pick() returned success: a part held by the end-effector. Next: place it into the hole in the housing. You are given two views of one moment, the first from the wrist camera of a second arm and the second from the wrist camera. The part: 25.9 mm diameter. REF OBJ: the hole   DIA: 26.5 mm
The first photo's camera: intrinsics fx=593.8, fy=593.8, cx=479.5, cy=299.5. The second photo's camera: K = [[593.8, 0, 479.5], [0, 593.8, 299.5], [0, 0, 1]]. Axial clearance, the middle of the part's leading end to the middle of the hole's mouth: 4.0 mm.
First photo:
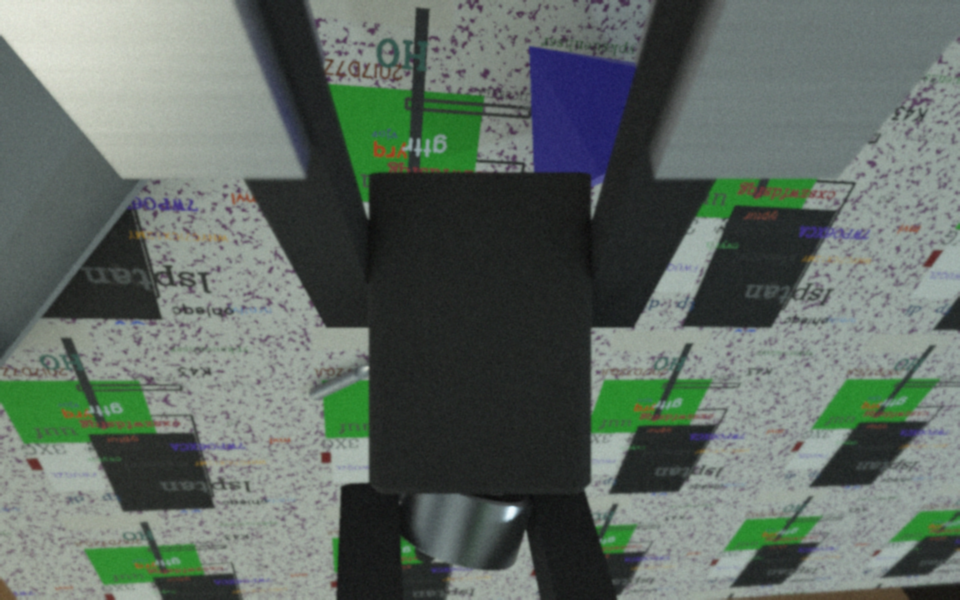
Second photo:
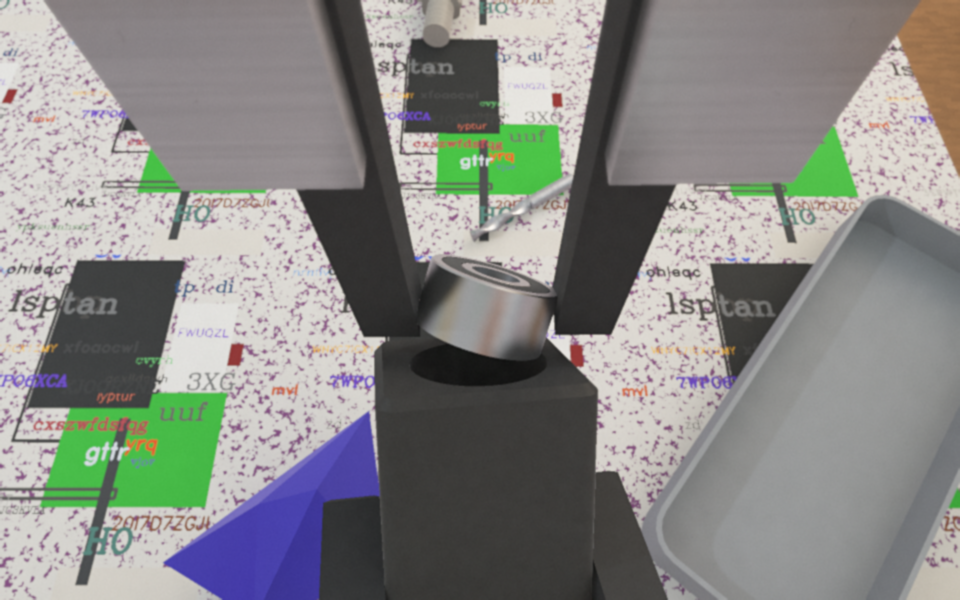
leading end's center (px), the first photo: (473, 480)
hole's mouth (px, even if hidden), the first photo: (477, 468)
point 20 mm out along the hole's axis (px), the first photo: (477, 570)
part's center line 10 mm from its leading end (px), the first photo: (458, 527)
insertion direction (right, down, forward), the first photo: [0.00, -1.00, 0.00]
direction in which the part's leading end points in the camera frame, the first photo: [0.29, -0.96, 0.04]
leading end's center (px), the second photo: (478, 333)
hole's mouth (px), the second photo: (478, 361)
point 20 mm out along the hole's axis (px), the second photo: (476, 257)
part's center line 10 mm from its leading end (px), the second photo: (492, 286)
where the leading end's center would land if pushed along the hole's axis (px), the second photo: (478, 352)
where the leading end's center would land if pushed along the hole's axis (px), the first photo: (473, 461)

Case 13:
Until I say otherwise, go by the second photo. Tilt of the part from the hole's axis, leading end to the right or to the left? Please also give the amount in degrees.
left, 17°

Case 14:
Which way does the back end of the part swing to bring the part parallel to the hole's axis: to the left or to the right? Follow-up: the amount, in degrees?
left, 17°

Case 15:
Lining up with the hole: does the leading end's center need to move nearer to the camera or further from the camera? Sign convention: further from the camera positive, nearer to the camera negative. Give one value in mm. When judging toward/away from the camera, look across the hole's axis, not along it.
-5.2

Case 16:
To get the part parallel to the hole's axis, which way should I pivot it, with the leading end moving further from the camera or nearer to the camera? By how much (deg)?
further, 1°

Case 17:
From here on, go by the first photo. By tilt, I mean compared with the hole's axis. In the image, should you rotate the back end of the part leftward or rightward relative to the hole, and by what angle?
Rightward, 17°

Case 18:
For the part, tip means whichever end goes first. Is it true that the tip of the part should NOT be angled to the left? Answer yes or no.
no

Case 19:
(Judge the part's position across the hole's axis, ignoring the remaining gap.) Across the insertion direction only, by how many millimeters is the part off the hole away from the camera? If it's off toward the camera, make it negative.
+5.1 mm

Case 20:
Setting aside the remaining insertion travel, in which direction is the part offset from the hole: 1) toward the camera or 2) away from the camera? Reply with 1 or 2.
2

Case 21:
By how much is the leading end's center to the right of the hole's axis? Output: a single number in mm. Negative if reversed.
-0.8

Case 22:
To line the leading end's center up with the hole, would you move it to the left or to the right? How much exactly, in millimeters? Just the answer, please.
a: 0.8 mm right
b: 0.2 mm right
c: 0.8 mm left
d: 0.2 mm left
a
